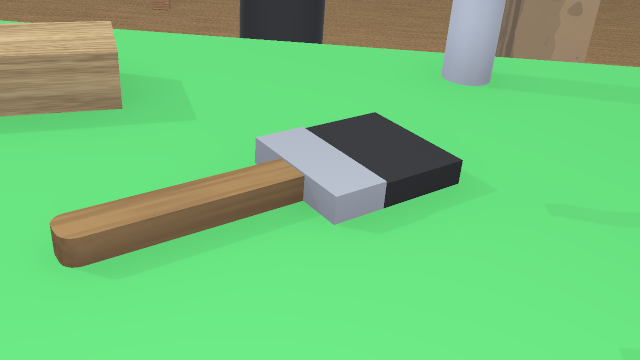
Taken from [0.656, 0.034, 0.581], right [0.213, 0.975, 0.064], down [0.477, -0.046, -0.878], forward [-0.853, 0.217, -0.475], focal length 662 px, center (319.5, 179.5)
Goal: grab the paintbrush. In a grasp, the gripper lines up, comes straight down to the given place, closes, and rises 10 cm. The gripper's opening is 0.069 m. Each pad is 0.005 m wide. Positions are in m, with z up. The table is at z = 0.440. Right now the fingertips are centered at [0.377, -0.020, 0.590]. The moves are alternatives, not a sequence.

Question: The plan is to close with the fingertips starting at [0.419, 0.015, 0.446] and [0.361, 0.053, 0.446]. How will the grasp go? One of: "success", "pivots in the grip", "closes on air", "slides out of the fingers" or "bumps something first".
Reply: closes on air

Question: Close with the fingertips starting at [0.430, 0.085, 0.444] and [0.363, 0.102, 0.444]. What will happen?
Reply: It's held firmly, and lifts cleanly.

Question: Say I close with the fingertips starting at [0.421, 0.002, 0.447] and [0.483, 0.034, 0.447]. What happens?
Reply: It's held firmly, and lifts cleanly.

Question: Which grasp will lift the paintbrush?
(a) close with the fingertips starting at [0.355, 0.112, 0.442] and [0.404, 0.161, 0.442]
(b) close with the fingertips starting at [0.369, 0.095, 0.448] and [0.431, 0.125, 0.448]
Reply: (b)

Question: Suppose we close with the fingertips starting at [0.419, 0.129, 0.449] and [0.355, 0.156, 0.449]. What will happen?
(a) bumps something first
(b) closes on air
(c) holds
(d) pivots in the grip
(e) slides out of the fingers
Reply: a
